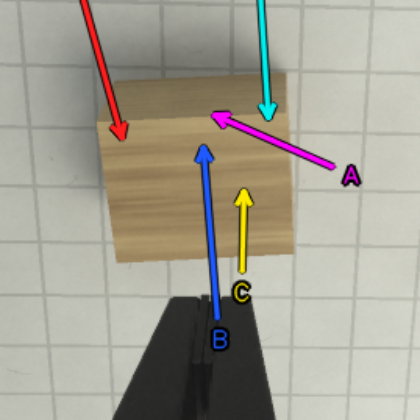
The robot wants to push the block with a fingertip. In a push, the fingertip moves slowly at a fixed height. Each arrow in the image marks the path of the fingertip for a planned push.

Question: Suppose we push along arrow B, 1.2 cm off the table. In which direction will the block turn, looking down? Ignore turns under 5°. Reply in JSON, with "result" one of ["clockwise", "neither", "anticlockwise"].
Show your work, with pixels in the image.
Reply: The push goes from (217, 318) to (203, 147).
In the image, it goes mostly up.
The center of mass is at (203, 166). Projected to the push's height, it's at (204, 158).
The push's line passes through the center of mass.
Pushing up, through the center of mass, slides it with almost no turn.
Answer: {"result": "neither"}
